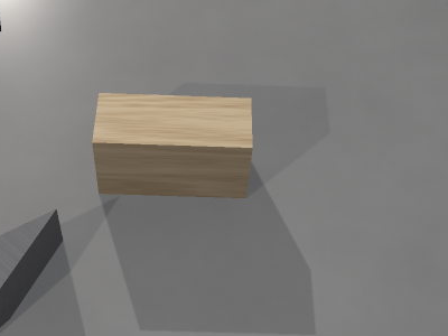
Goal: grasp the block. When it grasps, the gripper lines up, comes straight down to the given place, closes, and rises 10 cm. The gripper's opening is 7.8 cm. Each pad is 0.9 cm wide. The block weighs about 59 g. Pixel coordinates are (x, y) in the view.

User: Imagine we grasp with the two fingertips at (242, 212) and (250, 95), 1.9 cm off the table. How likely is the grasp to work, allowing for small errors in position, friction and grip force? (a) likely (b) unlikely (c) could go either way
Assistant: a
